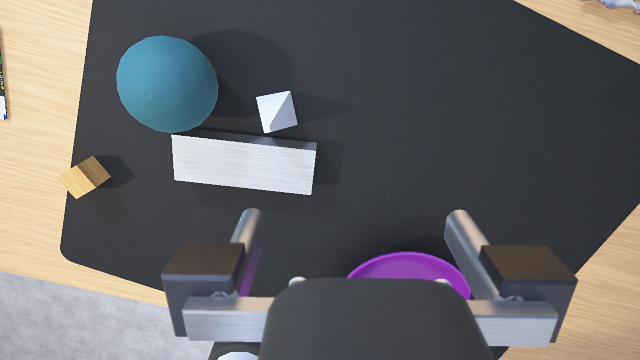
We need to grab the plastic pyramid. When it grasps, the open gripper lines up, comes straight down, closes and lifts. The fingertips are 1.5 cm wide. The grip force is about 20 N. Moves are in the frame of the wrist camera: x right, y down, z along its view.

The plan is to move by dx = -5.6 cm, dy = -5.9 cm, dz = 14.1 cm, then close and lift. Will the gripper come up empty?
No

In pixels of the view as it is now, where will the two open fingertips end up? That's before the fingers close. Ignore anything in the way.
(221, 126) and (308, 126)
